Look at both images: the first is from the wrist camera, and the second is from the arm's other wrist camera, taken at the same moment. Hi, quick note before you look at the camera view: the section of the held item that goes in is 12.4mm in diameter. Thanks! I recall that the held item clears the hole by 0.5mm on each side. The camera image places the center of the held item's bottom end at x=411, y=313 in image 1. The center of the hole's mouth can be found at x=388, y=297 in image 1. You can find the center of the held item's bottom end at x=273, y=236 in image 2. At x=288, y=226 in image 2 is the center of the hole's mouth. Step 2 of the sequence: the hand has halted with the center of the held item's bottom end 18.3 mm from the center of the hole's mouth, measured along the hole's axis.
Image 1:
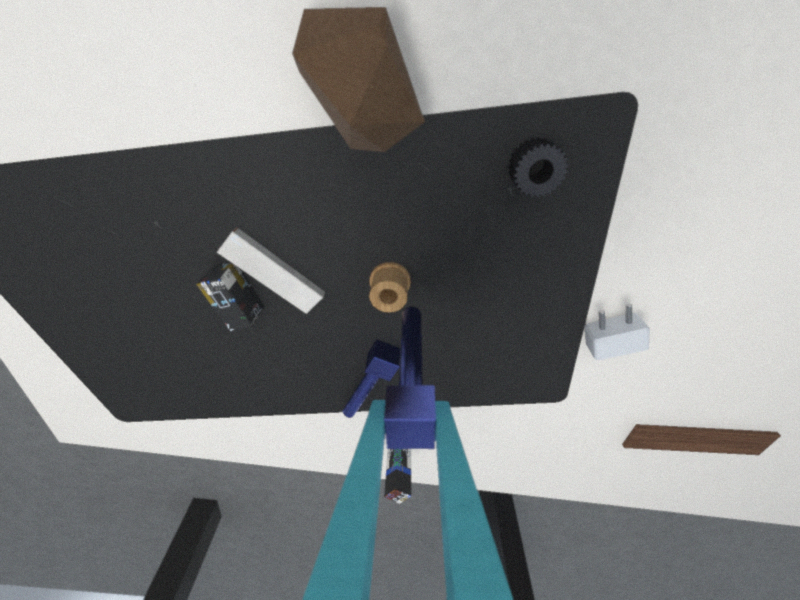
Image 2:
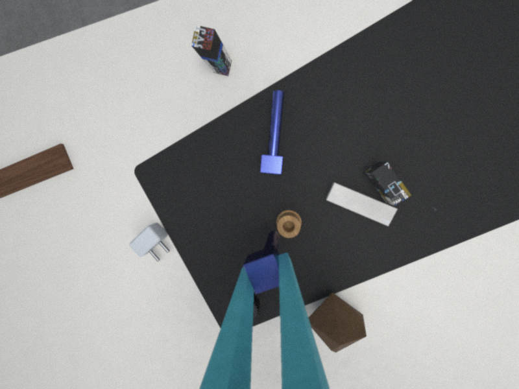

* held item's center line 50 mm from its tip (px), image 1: x=411, y=370
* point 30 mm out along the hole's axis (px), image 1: x=385, y=324
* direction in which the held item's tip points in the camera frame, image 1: [0.03, -0.59, 0.81]
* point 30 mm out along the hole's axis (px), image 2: x=288, y=234
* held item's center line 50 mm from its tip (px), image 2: x=269, y=253
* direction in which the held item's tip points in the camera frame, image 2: [0.13, -0.13, 0.98]
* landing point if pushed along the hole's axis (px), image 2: x=275, y=231
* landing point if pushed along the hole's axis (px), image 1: x=412, y=298

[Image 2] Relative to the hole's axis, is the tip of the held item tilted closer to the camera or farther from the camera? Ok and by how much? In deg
0°

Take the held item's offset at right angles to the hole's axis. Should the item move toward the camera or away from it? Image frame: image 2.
toward

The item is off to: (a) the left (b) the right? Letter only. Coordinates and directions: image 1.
b

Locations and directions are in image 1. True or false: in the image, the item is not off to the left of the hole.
True
